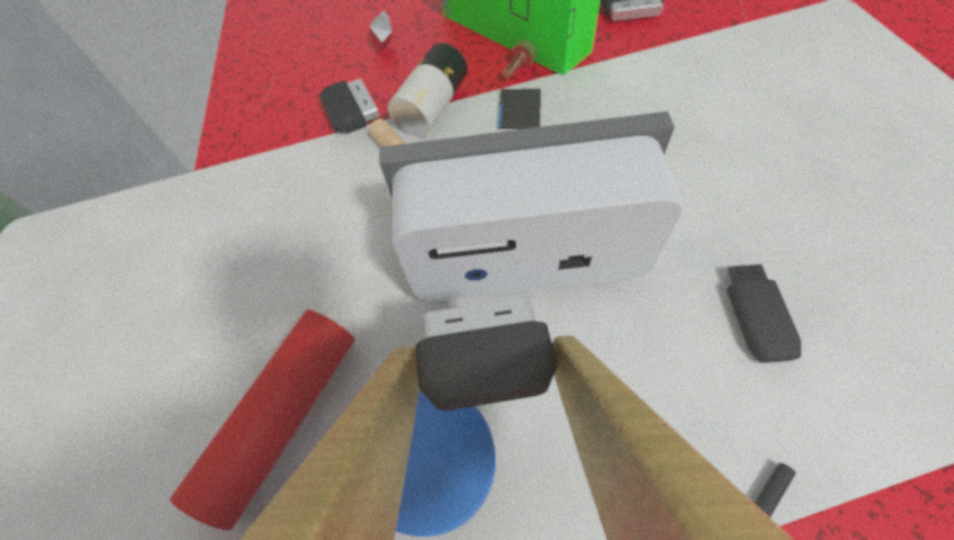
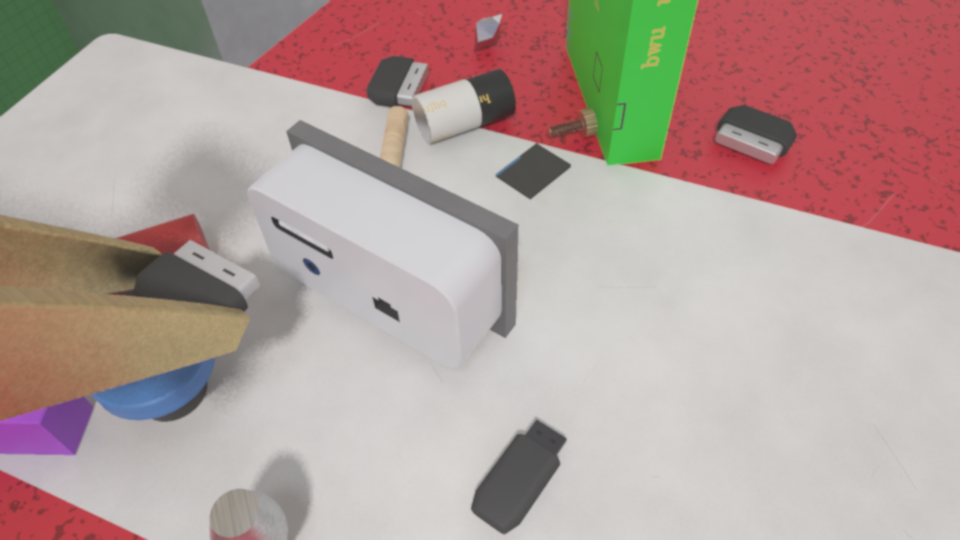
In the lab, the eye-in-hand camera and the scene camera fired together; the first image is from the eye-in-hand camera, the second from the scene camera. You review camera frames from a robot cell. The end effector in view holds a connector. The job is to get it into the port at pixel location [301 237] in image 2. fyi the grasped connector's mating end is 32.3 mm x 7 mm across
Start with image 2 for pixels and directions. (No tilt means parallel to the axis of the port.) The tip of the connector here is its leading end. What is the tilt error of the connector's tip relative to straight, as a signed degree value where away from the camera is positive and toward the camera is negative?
+5°
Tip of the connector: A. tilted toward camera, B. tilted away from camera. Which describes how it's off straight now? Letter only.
B
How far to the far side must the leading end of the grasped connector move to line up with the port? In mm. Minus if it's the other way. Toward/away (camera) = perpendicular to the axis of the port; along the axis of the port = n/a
15.3
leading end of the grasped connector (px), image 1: (477, 310)
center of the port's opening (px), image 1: (472, 249)
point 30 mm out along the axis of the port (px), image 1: (480, 324)
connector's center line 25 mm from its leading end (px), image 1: (491, 390)
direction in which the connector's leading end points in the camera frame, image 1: [-0.15, -0.82, 0.55]
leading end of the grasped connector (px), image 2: (224, 263)
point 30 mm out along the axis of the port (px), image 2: (247, 288)
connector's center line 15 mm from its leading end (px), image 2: (193, 291)
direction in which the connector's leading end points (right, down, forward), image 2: [0.51, -0.65, 0.57]
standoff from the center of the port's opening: 34.1 mm
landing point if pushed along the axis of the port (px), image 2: (290, 203)
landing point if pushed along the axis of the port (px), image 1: (467, 218)
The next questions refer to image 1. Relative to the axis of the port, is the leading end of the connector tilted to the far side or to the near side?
far side
